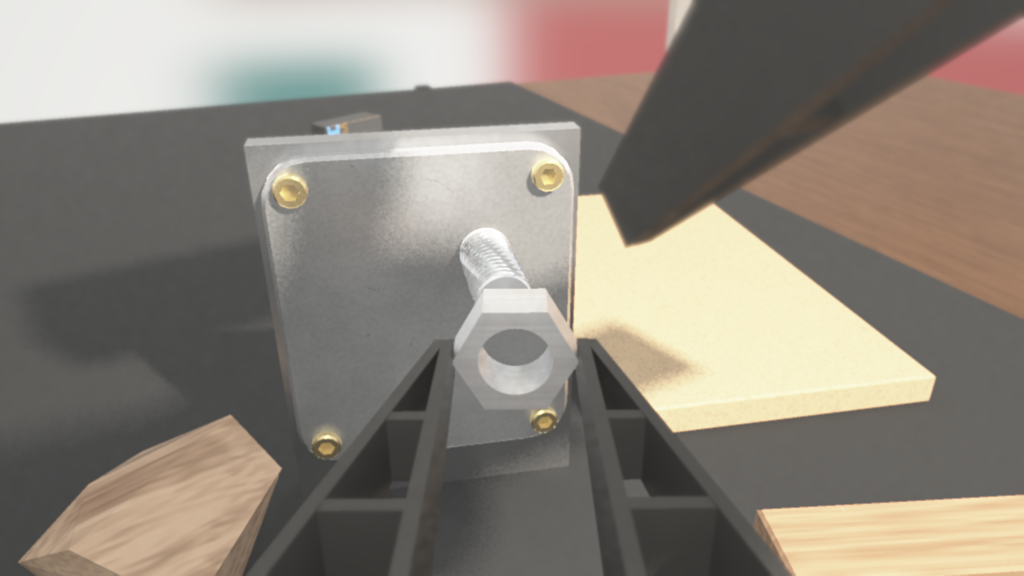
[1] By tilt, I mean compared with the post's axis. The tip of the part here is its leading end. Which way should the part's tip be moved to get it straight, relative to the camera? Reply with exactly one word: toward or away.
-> toward

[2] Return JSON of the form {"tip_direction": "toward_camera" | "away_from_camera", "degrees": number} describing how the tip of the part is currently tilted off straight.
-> {"tip_direction": "away_from_camera", "degrees": 6}

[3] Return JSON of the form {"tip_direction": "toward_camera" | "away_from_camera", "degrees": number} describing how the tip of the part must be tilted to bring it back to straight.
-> {"tip_direction": "toward_camera", "degrees": 6}

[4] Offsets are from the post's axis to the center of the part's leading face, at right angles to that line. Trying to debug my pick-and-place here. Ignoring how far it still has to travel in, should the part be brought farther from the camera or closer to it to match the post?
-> Closer

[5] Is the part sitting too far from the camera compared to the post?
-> Yes

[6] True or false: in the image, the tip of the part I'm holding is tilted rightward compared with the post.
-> True

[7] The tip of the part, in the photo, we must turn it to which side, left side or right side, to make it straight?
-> left
